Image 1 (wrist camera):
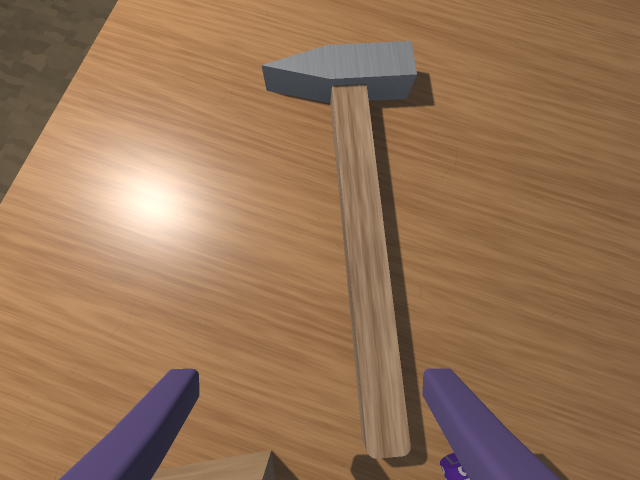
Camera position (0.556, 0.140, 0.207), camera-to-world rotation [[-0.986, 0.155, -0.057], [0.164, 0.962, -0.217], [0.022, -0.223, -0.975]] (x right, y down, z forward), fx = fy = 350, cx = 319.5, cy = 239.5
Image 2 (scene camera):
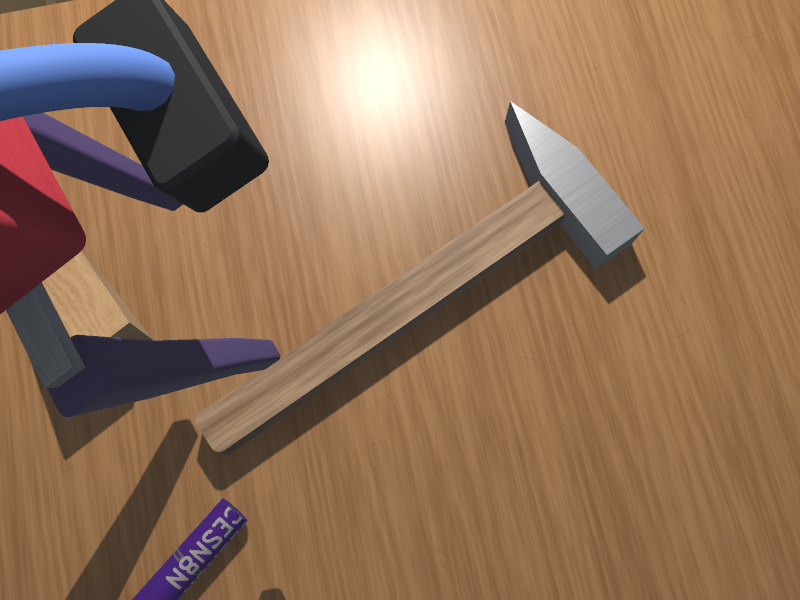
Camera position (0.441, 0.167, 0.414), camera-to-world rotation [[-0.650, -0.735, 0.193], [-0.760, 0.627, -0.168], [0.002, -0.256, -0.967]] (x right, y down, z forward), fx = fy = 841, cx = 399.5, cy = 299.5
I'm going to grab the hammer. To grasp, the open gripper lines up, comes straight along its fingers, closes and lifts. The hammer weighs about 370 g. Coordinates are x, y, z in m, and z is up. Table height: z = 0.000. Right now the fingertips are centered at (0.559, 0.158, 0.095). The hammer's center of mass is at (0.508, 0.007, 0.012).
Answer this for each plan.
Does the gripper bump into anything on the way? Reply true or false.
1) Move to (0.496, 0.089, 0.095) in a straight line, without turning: false
